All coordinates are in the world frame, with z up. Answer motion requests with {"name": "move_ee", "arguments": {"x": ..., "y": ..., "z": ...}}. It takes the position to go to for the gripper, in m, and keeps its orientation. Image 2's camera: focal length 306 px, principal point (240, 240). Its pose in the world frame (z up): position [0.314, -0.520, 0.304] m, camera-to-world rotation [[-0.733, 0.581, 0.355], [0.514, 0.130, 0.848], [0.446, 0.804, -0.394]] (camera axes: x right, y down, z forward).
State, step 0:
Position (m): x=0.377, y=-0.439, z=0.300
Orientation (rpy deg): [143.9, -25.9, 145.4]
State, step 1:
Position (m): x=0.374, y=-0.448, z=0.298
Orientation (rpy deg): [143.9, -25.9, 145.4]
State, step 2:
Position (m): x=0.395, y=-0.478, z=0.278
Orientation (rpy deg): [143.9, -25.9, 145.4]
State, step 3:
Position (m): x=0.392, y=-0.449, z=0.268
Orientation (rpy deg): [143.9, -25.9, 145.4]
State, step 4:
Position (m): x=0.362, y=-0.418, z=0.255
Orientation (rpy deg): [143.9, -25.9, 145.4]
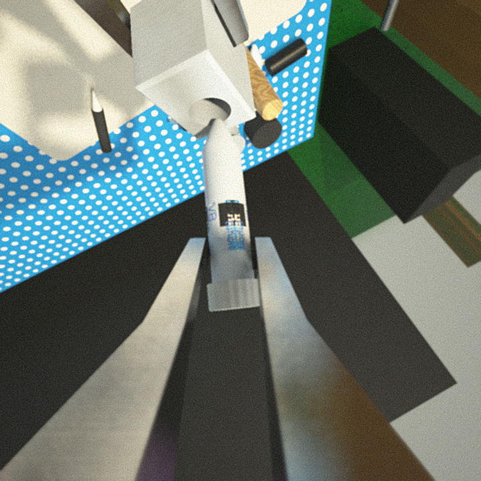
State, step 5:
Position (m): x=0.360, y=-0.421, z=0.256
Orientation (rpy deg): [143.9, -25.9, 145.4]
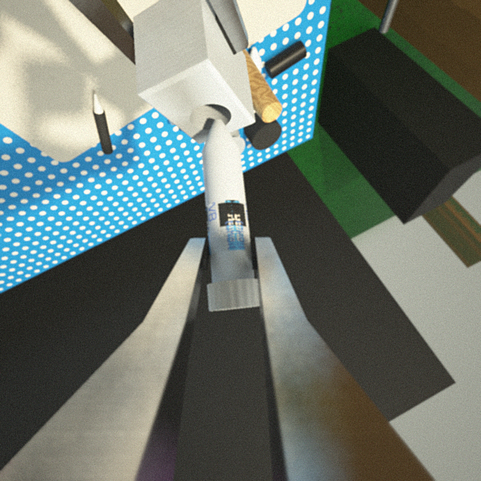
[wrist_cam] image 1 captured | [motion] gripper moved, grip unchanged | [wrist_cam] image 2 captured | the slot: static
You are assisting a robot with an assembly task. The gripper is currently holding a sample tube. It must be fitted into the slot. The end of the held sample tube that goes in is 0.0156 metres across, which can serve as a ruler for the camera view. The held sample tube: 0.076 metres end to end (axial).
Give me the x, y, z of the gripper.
x=0.360, y=-0.421, z=0.256
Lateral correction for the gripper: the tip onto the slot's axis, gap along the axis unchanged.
{"name": "move_ee", "arguments": {"x": 0.361, "y": -0.425, "z": 0.256}}
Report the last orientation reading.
[143.9, -25.9, 145.4]
